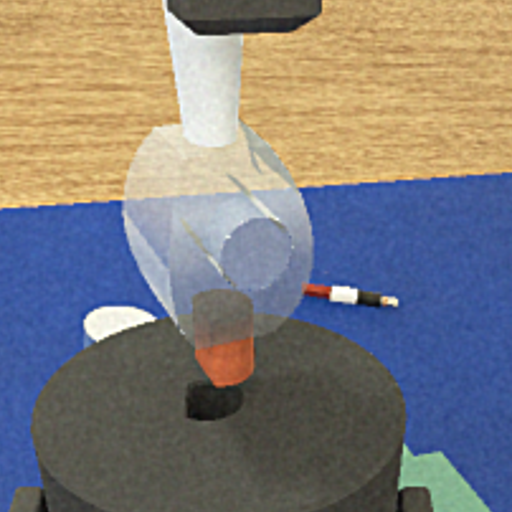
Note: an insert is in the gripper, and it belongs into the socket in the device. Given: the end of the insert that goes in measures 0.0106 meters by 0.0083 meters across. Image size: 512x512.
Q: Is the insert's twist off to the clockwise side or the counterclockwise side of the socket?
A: counterclockwise
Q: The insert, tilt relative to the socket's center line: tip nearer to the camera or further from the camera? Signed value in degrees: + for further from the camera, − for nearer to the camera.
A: 1.1
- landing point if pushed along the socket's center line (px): [223, 389]
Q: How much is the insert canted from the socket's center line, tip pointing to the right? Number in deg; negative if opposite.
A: 0.1
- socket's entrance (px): [208, 399]
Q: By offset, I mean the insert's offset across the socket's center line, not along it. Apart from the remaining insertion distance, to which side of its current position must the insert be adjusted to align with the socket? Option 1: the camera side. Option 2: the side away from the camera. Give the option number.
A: 1
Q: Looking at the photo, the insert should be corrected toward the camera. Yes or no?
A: Yes
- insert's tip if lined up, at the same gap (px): [206, 378]
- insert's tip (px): [222, 368]
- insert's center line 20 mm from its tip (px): [216, 255]
